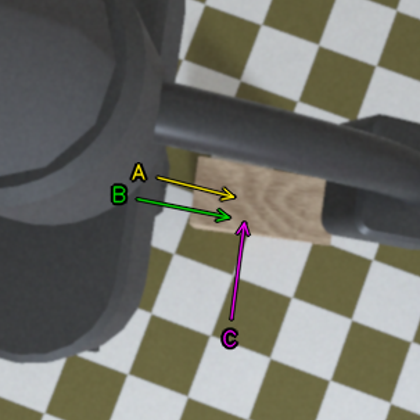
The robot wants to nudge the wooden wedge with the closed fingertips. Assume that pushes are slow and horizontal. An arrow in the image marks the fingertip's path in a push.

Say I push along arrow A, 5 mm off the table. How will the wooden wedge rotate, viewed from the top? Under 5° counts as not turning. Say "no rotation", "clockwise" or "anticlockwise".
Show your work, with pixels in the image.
The push goes from (157, 177) to (233, 196).
In the image, it goes mostly right.
The center of mass is at (248, 200).
The push's line passes through the center of mass.
Pushing right, through the center of mass, slides it with almost no turn.
Answer: no rotation
